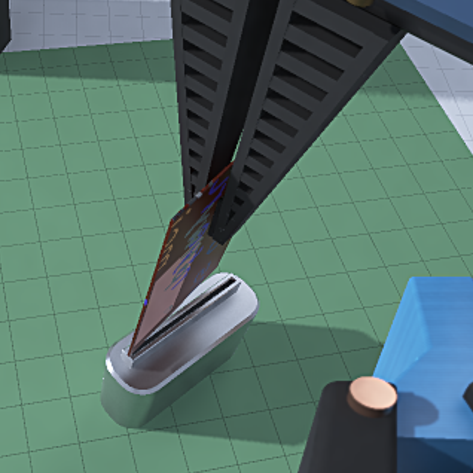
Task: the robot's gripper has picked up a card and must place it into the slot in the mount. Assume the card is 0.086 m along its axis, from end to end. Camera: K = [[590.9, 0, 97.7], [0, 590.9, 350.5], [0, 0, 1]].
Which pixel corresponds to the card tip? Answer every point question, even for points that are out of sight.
(173, 309)

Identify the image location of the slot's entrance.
(184, 314)

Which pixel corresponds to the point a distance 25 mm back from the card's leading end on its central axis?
(187, 277)

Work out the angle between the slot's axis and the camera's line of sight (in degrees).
33

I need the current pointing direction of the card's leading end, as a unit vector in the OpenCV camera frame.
[-0.08, 0.39, 0.92]

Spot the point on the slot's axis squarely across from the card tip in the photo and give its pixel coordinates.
(186, 310)

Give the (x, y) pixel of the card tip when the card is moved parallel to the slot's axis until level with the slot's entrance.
(172, 314)

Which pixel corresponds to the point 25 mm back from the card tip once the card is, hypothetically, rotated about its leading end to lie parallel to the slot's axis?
(185, 272)

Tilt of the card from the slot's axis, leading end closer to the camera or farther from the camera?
Farther

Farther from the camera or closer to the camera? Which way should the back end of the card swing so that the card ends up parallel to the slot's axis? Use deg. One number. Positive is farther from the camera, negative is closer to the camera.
4

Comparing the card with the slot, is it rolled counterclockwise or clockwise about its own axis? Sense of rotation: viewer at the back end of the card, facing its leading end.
Counterclockwise

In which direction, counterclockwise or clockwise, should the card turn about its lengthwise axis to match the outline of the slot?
Clockwise

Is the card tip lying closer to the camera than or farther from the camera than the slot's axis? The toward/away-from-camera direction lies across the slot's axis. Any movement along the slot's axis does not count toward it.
Closer

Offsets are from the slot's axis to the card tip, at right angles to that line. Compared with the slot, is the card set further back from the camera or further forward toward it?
Further forward

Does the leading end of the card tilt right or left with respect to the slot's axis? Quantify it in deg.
3° left

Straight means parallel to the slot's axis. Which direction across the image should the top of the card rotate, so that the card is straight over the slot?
Left
